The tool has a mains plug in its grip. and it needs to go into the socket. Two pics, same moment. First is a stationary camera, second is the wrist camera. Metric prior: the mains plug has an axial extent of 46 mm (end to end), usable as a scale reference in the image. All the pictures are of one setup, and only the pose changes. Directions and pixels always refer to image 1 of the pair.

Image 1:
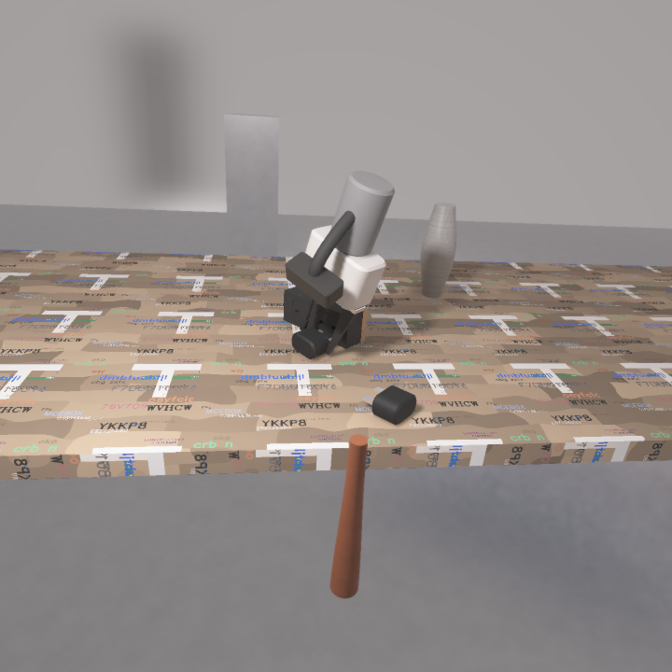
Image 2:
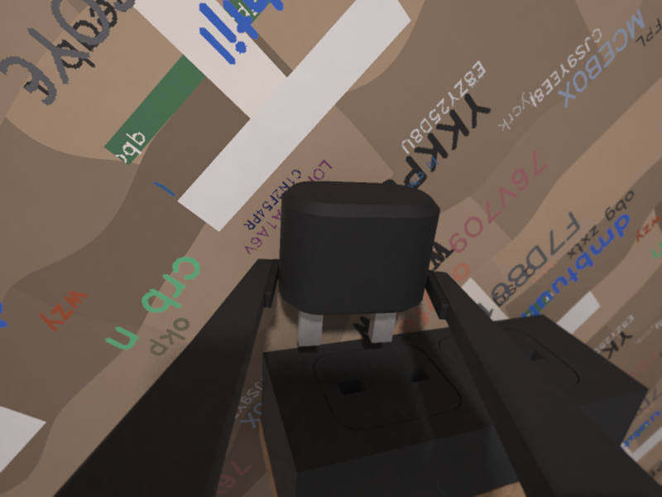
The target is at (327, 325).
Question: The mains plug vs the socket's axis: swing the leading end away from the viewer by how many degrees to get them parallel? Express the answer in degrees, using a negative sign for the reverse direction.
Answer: 0
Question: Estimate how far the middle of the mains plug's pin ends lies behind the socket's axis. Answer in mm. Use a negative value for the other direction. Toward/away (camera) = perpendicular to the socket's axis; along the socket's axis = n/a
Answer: -5.5
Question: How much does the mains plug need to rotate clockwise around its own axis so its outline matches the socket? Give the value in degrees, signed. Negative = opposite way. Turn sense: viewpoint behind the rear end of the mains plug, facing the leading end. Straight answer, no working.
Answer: -8
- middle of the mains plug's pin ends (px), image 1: (327, 335)
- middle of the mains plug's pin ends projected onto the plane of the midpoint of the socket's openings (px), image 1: (334, 333)

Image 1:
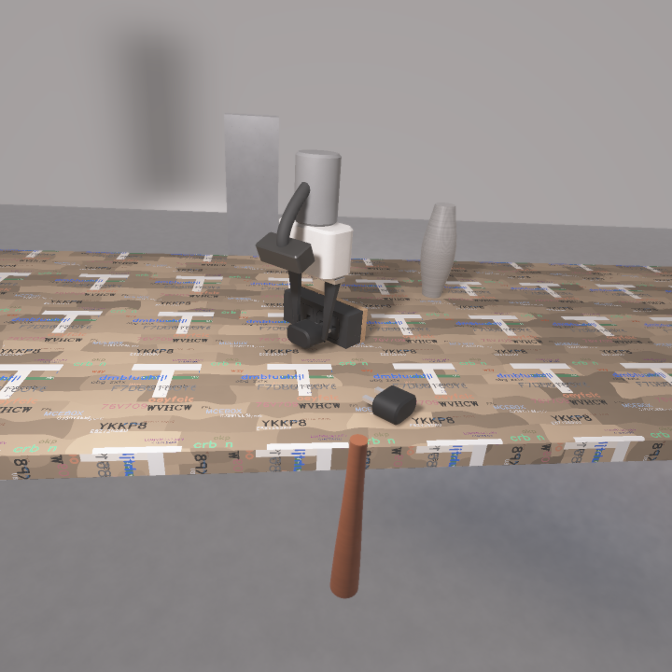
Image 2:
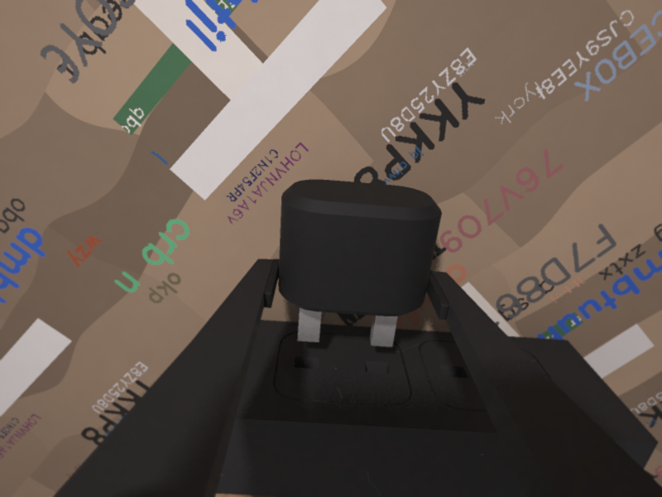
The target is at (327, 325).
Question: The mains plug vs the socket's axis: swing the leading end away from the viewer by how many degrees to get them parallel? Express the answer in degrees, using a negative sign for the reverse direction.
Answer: 0
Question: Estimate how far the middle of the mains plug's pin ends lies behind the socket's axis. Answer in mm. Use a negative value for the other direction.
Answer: 0.0
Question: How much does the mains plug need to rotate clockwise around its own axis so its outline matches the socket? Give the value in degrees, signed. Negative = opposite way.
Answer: 0
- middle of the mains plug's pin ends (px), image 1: (322, 327)
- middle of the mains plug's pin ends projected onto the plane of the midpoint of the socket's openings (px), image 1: (327, 325)

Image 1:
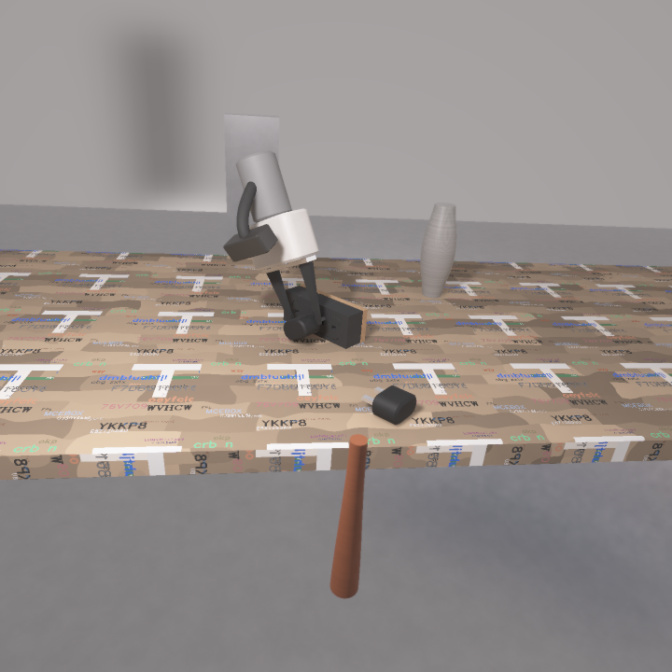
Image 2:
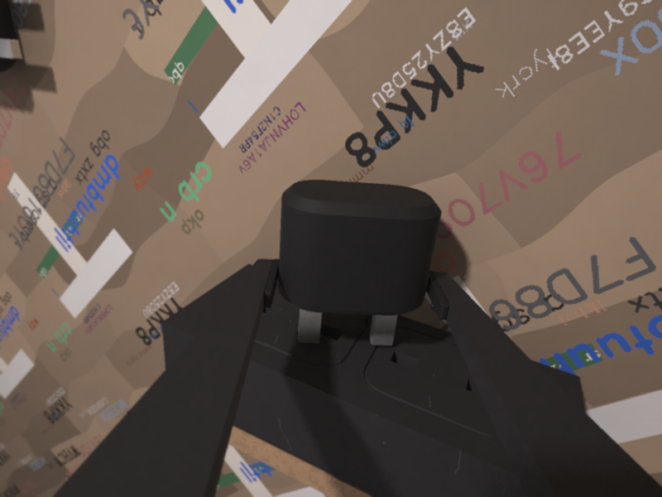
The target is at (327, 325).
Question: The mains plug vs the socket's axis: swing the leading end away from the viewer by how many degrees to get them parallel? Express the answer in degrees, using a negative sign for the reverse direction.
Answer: -1
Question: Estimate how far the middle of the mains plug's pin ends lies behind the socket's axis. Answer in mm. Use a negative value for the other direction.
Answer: 12.8
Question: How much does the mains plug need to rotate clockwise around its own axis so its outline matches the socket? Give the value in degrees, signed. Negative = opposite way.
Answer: 27
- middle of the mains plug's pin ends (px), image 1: (317, 319)
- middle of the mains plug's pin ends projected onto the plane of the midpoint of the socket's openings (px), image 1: (318, 319)

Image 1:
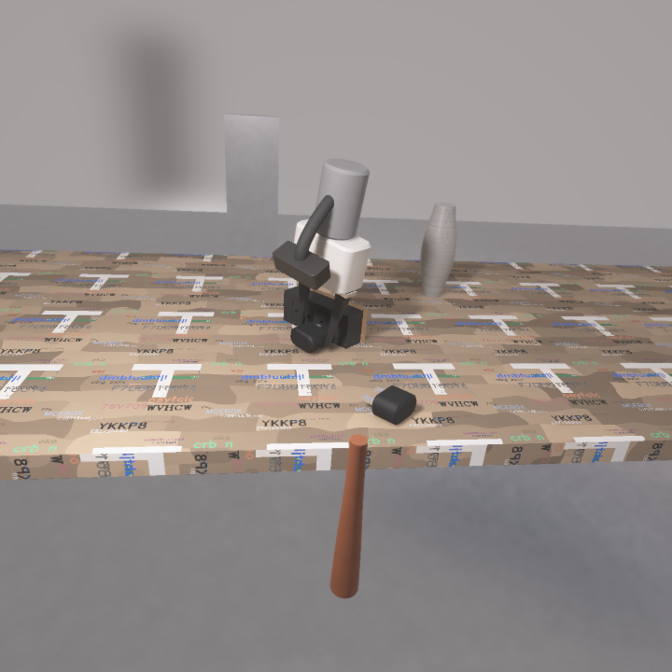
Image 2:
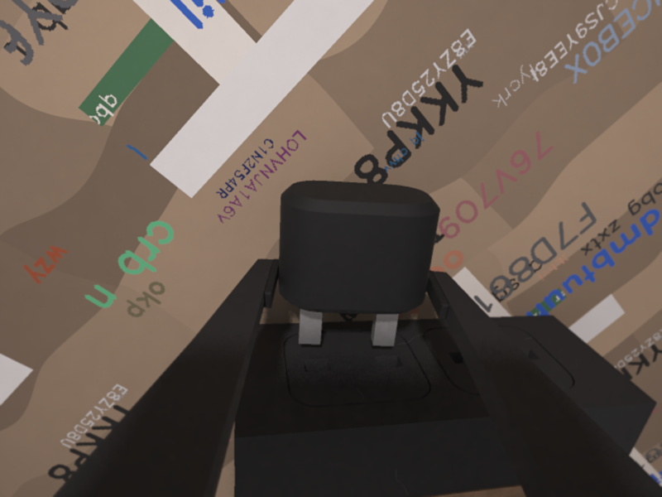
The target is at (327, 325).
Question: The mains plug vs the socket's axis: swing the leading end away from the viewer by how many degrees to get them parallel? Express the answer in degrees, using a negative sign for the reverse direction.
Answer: 1
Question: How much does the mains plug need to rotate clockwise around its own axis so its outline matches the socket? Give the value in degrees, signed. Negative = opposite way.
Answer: -7
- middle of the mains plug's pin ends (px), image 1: (326, 329)
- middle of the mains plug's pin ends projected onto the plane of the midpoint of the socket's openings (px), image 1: (328, 328)

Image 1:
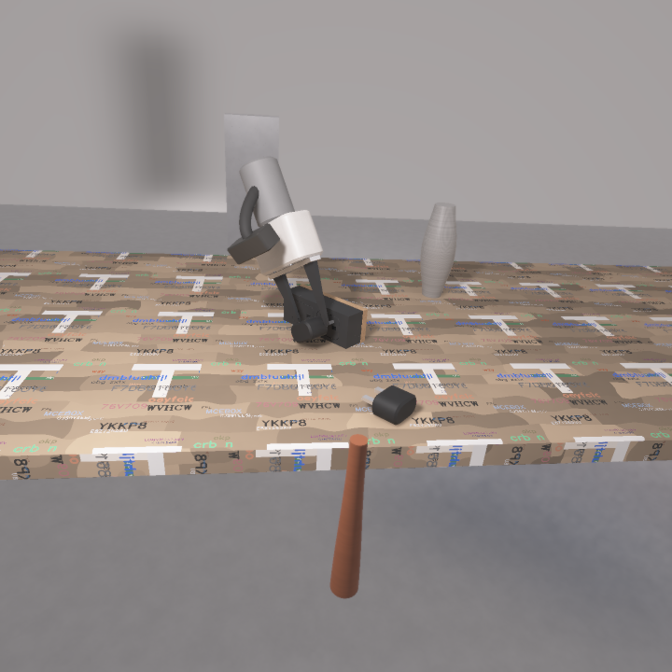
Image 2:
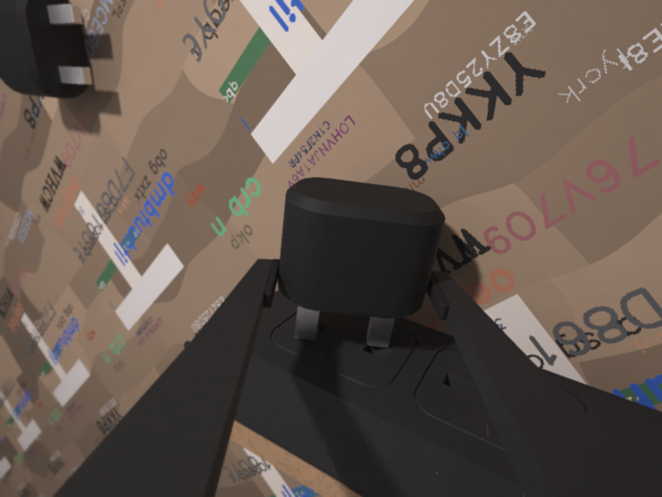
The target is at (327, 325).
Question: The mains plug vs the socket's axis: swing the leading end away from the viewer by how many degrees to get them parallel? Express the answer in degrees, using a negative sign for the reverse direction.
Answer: 3
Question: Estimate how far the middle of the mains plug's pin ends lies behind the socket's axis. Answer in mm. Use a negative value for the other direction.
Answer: -1.6
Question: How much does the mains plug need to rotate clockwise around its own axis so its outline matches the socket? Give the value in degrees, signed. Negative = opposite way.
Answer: 31
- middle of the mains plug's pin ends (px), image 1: (327, 323)
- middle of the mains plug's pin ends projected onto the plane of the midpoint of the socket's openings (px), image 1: (327, 323)
